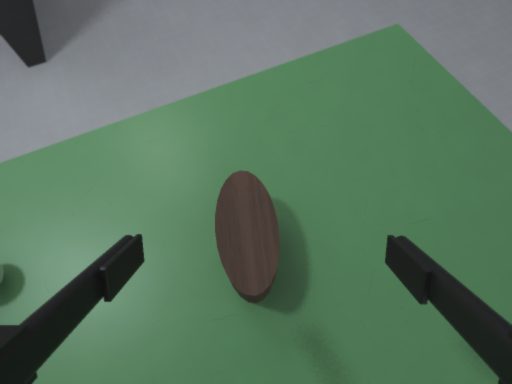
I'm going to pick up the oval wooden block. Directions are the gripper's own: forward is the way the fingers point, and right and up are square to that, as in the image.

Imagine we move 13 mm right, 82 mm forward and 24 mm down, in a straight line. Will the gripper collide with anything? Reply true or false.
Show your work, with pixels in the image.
Path of the gripper's tip: (263, 248) to (282, 231)
Height above the table: 125 mm to 47 mm
Nothing is in the way.
Answer: false
